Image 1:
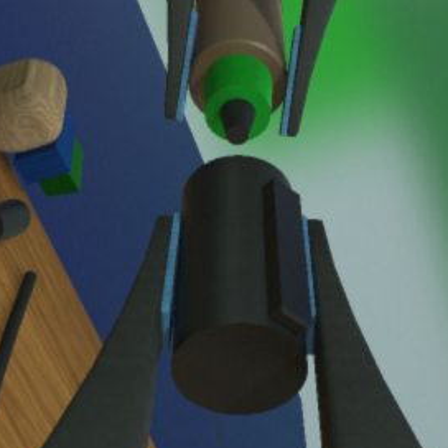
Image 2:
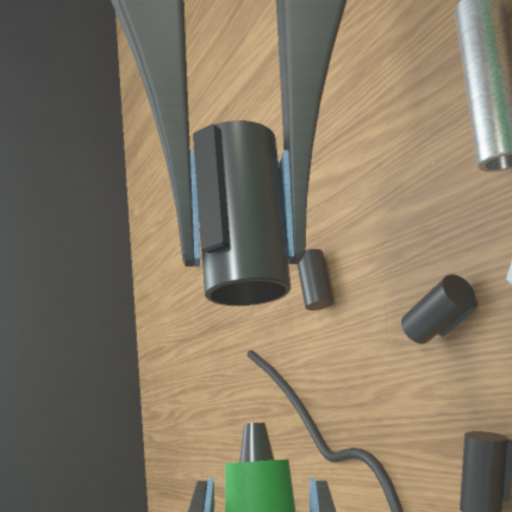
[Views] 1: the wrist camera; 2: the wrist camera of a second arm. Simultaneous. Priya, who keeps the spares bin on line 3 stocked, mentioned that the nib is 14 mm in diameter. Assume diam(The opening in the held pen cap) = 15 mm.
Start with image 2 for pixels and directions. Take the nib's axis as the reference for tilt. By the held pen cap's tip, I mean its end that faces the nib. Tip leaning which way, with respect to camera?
Toward the camera.

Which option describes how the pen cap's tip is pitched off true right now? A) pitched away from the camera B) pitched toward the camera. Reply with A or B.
B

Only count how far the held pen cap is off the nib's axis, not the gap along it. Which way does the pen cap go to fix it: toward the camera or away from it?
Away from the camera, 4.9 mm.
